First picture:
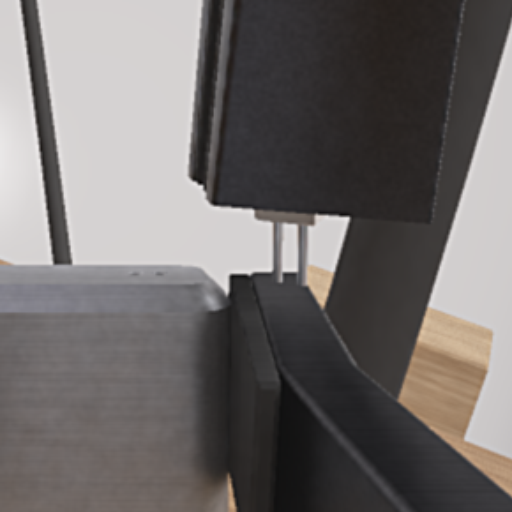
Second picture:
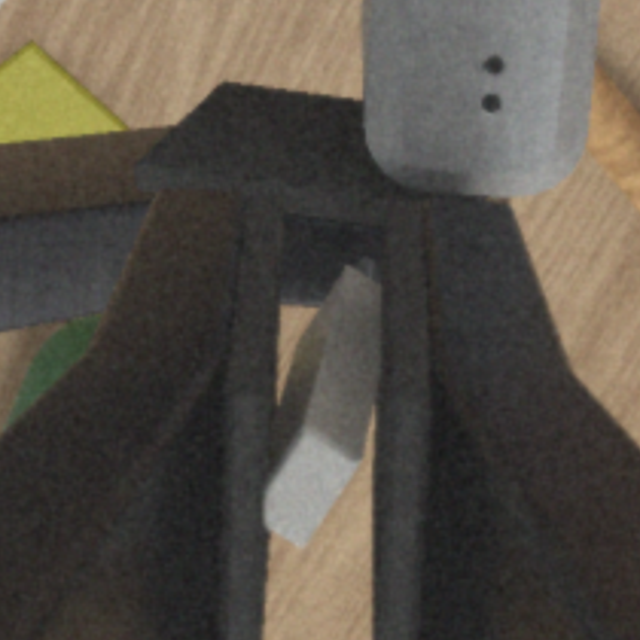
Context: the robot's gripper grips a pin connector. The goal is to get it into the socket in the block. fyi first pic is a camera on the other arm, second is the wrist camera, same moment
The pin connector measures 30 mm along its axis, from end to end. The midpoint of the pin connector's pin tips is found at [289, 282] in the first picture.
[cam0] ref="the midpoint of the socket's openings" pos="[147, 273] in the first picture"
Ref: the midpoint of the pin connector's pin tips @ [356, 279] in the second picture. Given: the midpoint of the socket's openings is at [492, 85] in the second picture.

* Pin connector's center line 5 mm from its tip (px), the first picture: [290, 233]
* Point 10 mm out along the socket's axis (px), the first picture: [148, 177]
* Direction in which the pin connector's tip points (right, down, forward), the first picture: [0.02, 0.98, 0.20]
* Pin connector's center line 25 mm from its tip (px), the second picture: [313, 447]
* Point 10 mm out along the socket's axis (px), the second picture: [504, 135]
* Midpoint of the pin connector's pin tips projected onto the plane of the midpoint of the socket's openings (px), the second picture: [356, 276]
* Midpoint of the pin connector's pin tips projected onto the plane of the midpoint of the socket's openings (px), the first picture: [289, 288]

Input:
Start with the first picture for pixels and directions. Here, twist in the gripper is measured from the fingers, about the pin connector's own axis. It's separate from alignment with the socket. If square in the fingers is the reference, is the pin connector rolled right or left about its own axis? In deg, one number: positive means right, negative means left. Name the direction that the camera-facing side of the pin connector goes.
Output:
-28.8

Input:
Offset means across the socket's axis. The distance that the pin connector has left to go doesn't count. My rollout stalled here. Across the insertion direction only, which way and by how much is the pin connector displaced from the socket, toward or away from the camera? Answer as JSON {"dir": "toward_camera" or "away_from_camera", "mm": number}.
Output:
{"dir": "toward_camera", "mm": 6}

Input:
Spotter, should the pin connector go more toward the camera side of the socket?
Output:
No

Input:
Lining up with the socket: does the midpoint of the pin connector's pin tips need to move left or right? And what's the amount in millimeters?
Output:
Left, 14 mm

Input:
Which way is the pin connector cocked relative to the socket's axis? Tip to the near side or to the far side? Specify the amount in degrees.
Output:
Far side, 5.9 degrees

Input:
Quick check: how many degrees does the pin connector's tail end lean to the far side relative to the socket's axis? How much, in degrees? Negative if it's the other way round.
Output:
-5.9

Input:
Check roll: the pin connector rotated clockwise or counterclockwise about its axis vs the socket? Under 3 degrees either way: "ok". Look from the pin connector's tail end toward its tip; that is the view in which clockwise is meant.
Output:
Clockwise

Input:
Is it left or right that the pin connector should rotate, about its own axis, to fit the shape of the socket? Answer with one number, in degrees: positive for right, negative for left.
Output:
27.5

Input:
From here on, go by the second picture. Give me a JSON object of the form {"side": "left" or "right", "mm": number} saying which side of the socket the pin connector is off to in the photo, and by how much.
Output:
{"side": "left", "mm": 10}

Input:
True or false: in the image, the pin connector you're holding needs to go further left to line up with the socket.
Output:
False
